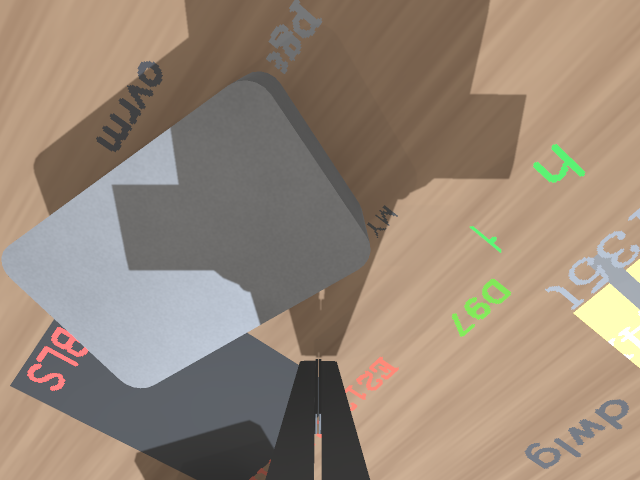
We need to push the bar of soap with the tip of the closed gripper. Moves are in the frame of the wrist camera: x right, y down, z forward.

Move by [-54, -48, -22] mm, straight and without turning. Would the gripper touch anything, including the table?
Yes
